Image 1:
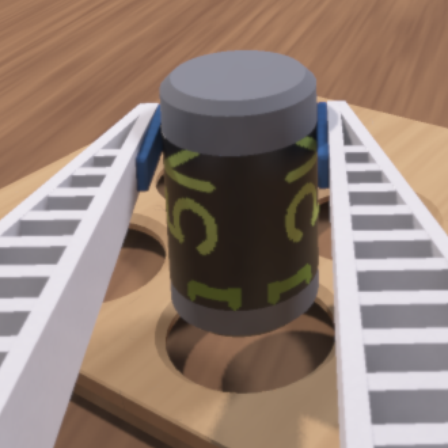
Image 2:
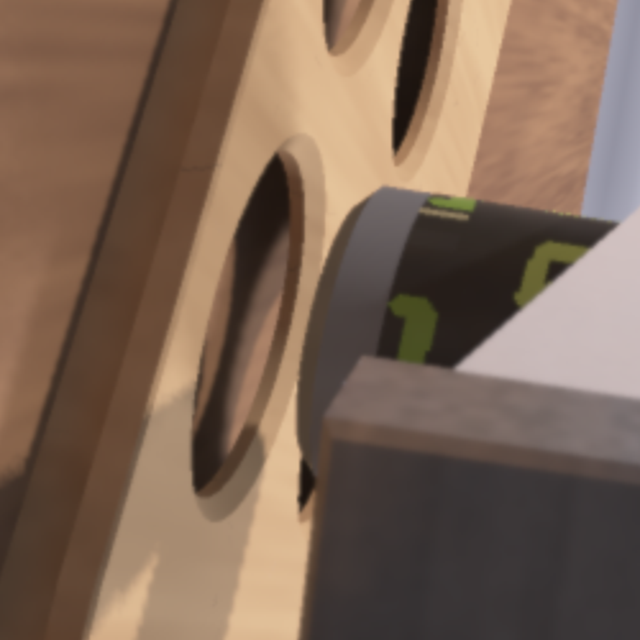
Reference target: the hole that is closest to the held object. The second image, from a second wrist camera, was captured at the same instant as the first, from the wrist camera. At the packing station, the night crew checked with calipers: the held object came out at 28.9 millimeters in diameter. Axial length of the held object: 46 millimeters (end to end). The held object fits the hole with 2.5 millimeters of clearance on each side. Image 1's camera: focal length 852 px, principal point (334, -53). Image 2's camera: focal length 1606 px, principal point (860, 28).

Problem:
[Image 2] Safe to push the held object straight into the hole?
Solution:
Yes. It's lined up and straight, so guide it straight in.
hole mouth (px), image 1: (251, 324)
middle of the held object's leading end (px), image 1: (245, 294)
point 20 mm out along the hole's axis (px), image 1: (249, 234)
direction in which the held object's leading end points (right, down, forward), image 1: [0.01, 0.97, 0.23]
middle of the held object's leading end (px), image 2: (337, 328)
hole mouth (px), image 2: (265, 322)
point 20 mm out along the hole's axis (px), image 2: (468, 354)
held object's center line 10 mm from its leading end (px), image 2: (438, 343)
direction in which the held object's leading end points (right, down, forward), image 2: [-0.98, -0.16, -0.06]
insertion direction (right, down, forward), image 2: [-0.98, -0.17, -0.07]
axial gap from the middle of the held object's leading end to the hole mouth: 7.1 mm
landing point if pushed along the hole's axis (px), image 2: (264, 316)
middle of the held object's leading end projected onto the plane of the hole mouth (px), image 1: (246, 326)

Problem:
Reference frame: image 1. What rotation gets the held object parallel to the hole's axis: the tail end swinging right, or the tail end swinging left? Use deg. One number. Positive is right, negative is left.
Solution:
0.3
